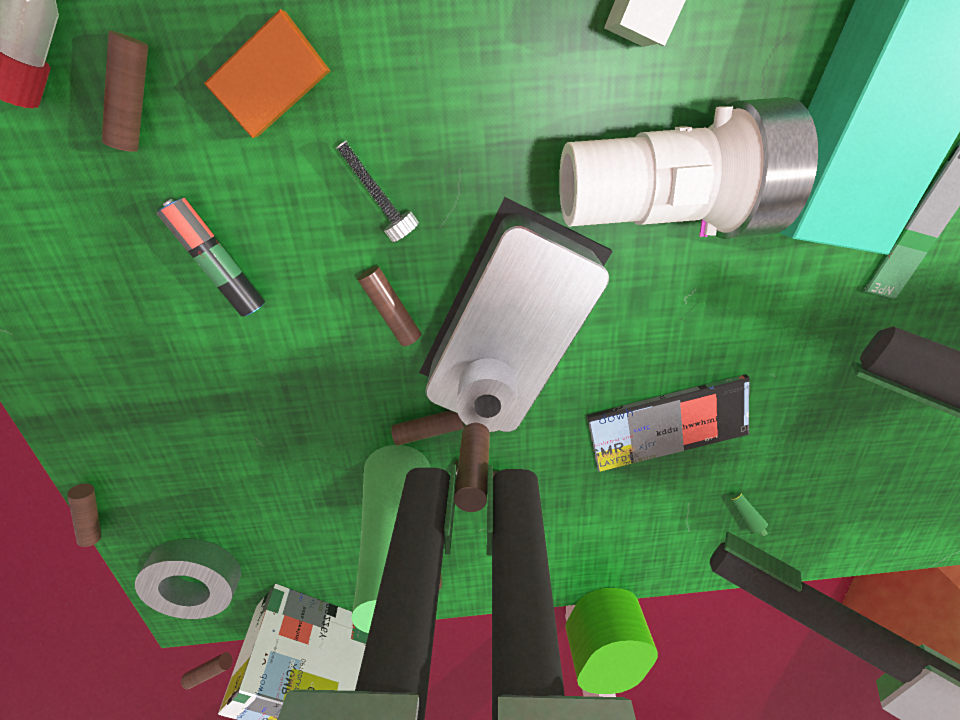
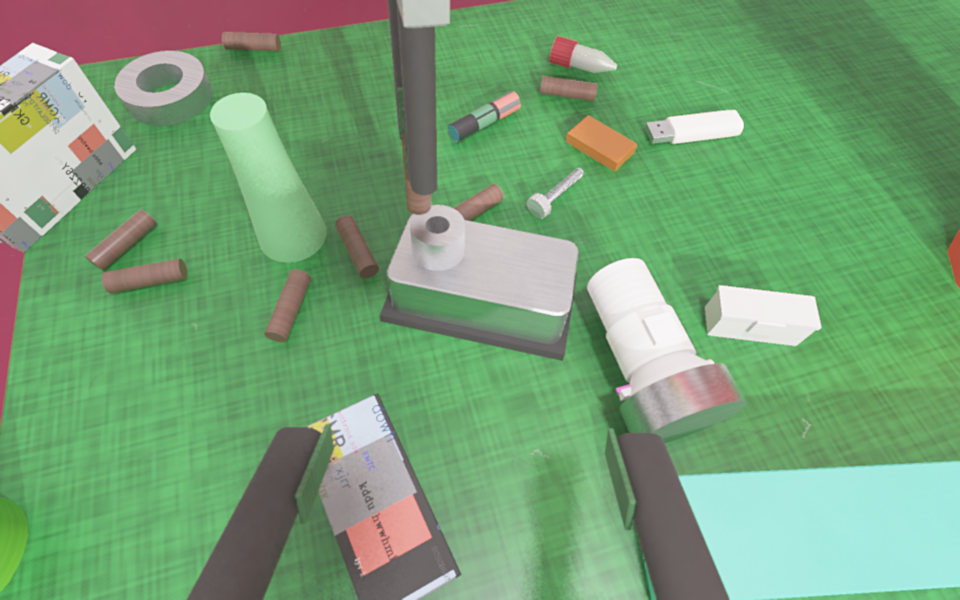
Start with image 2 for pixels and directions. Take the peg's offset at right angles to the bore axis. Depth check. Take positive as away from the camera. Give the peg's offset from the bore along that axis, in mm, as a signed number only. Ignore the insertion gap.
+2.8
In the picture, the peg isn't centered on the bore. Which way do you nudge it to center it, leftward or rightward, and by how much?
Rightward, 7.1 mm
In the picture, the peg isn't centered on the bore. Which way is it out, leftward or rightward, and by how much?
Leftward, 7.1 mm
